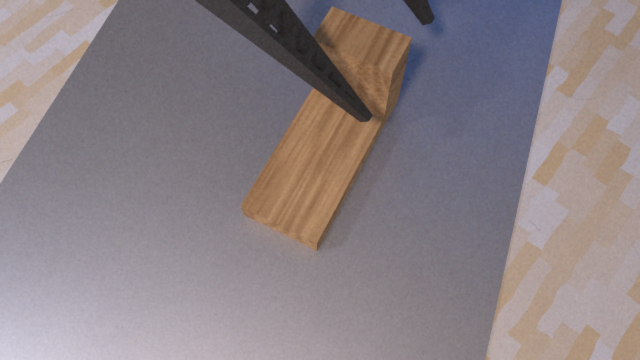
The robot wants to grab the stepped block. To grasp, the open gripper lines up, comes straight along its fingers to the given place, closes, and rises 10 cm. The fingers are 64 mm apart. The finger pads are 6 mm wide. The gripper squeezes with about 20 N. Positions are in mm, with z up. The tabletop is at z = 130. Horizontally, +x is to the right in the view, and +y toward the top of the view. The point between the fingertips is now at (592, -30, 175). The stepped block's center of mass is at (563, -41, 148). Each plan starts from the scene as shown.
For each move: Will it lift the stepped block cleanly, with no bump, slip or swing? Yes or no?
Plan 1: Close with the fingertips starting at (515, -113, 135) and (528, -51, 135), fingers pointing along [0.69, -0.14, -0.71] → No
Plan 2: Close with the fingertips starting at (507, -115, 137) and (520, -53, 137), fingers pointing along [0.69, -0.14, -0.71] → No
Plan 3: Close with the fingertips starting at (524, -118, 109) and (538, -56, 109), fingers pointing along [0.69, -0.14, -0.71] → No
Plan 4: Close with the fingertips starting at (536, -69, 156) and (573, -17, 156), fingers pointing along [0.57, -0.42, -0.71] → No
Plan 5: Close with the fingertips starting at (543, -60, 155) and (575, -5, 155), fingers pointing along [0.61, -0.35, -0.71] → Yes
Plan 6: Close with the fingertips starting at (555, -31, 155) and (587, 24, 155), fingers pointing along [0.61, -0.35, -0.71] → Yes
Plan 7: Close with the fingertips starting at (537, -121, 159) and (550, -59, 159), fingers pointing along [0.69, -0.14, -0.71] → No
